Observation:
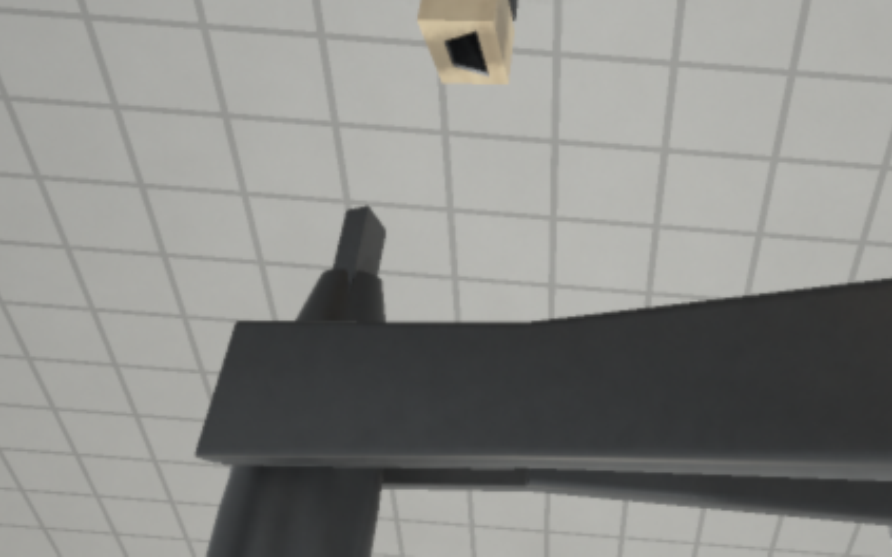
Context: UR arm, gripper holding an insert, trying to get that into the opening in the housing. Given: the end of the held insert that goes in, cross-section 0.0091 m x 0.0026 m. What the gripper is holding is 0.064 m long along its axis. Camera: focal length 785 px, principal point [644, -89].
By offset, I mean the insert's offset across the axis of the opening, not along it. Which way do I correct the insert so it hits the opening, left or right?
right

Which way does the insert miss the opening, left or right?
left

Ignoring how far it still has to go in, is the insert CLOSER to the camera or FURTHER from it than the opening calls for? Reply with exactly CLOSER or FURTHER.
FURTHER

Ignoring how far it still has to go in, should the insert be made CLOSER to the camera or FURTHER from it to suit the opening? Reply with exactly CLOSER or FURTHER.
CLOSER

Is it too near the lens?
No
